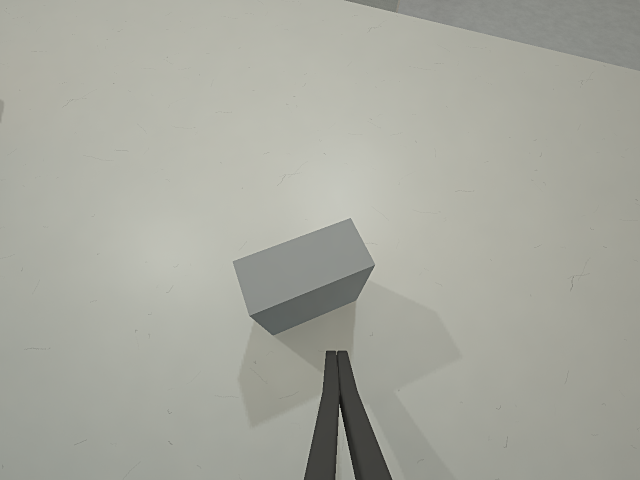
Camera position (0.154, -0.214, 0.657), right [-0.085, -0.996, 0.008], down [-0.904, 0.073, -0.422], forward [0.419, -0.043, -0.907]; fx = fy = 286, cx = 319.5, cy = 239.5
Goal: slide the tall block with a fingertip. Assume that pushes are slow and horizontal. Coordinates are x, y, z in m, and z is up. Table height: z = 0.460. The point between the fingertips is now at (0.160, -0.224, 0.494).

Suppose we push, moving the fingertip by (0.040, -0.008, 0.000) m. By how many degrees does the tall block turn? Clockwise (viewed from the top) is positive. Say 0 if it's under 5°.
-21

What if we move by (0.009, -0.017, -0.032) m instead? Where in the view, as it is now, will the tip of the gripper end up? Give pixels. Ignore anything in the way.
(358, 343)

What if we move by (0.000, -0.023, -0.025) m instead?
(371, 357)

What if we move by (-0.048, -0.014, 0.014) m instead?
(383, 479)

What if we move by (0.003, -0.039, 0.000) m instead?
(408, 346)

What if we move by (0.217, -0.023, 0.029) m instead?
(337, 46)

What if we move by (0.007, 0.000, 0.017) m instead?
(336, 341)
